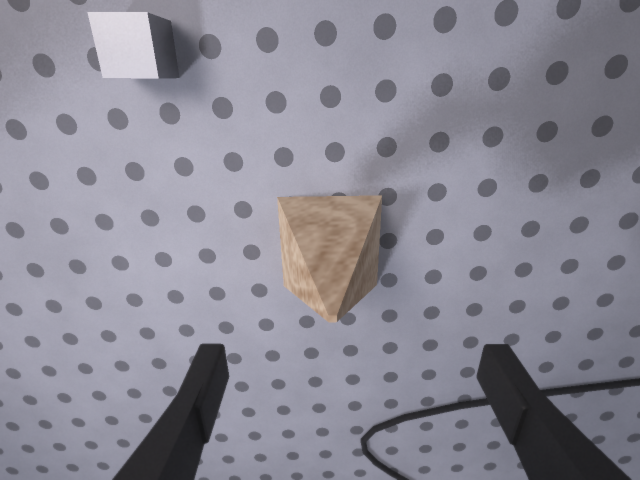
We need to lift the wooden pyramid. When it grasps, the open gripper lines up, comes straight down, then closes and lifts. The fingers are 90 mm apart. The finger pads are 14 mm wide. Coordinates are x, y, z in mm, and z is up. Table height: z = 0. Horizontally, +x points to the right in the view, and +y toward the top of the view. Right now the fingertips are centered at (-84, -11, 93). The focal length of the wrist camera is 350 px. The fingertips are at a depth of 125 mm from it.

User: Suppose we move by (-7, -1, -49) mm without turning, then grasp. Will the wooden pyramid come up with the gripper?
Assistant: Yes

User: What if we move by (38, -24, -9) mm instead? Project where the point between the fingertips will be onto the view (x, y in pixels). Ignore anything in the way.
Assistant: (441, 390)

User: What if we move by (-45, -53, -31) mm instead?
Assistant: (254, 393)

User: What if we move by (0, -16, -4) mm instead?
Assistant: (350, 383)

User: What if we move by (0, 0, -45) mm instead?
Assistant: (345, 291)
